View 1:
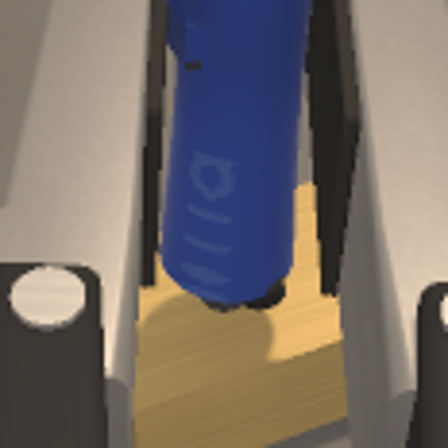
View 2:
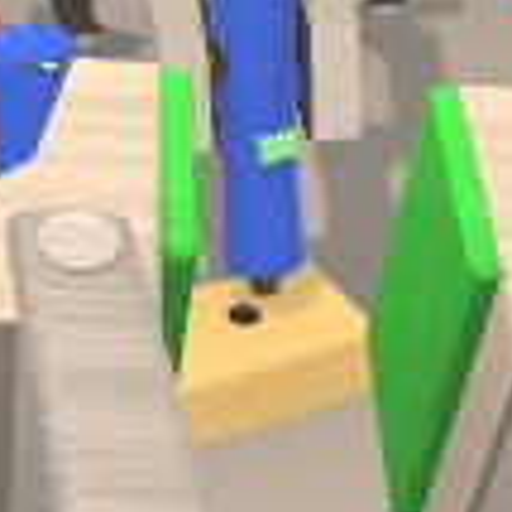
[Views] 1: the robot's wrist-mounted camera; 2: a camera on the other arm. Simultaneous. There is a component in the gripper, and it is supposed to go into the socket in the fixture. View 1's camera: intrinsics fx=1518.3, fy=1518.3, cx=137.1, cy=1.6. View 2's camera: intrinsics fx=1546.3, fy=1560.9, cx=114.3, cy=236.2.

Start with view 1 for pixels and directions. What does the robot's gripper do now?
Tilt the component's back end 6 degrees left and 2 degrees away from the camera, pivoting on its leading end. Move the component 3.9 mm right and 3.2 mm away from the camera. Then guide it straight in.
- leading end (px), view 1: [223, 294]
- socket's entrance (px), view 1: [259, 290]
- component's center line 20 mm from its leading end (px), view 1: [233, 155]
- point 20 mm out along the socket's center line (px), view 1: [251, 149]
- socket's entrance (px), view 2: [244, 315]
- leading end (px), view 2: [265, 288]
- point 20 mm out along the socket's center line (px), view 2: [251, 215]
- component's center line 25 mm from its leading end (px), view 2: [259, 158]
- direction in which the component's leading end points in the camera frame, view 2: [0.09, 0.84, 0.53]
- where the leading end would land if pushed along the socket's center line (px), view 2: [264, 303]
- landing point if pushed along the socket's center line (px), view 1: [224, 314]
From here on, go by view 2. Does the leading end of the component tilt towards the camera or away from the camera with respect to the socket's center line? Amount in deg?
1 degree towards
